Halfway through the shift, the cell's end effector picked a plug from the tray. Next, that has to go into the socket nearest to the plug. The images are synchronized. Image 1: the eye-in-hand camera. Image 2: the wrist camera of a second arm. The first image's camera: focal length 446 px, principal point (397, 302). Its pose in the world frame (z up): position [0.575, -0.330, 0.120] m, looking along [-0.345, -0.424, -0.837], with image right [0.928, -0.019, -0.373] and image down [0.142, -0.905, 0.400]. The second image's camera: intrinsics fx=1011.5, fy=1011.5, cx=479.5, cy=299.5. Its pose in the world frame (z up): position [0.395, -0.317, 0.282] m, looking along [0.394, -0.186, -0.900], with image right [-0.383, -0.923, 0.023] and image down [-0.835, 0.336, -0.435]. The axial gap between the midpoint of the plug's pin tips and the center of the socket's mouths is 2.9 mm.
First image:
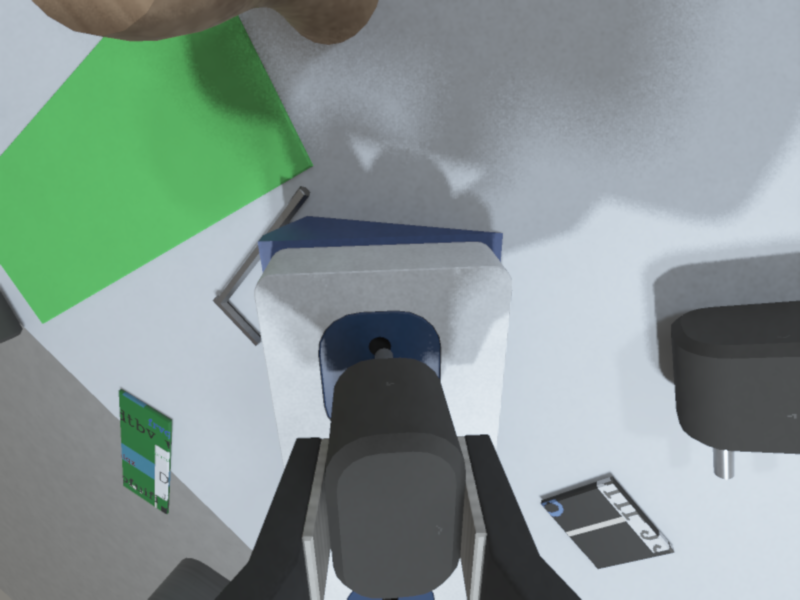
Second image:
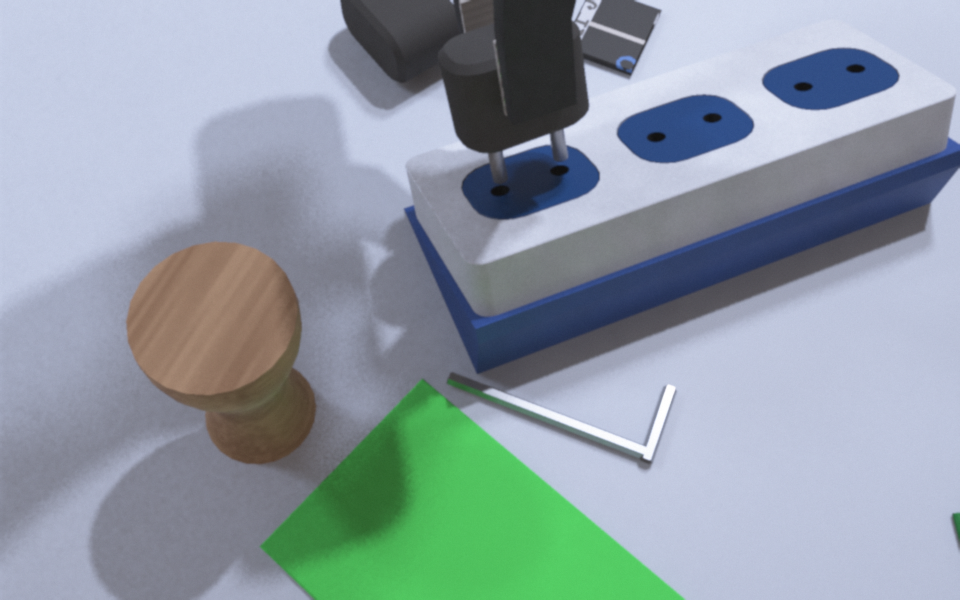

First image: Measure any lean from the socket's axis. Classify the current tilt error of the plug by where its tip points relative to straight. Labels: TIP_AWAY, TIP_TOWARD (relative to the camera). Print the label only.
TIP_AWAY
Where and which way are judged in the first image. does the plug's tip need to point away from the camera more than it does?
no
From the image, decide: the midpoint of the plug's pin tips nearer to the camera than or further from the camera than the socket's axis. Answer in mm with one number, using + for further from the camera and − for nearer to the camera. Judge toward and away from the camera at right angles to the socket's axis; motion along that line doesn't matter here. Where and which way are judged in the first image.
1.0
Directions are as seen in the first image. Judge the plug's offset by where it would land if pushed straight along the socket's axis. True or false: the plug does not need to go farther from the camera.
True
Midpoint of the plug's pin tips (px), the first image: (384, 387)
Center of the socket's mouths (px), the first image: (381, 378)
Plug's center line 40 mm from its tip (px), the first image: (396, 519)
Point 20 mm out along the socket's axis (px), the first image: (383, 430)
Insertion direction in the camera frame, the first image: [-0.06, -0.42, 0.90]
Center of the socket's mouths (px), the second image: (529, 180)
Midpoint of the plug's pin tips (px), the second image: (531, 169)
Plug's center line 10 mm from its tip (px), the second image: (525, 140)
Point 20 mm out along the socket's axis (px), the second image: (522, 121)
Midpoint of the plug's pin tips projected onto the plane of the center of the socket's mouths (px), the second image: (532, 178)
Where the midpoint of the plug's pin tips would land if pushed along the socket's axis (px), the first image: (384, 381)
